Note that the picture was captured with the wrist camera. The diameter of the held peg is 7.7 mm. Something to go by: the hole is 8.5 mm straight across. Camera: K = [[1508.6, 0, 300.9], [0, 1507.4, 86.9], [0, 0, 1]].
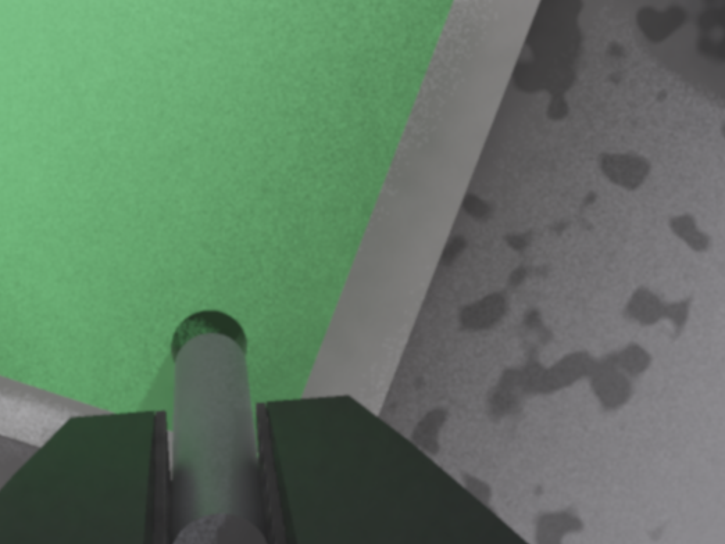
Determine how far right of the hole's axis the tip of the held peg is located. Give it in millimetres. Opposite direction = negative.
0.0
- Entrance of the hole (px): (209, 347)
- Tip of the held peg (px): (210, 368)
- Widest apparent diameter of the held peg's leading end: 72 px
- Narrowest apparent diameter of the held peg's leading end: 69 px
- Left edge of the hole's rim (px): (170, 350)
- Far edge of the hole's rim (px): (211, 383)
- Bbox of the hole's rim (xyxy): [170, 310, 247, 383]
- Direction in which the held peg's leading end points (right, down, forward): [-0.07, -0.14, 0.99]
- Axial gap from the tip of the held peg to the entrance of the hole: 7.2 mm
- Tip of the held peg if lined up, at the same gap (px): (210, 367)
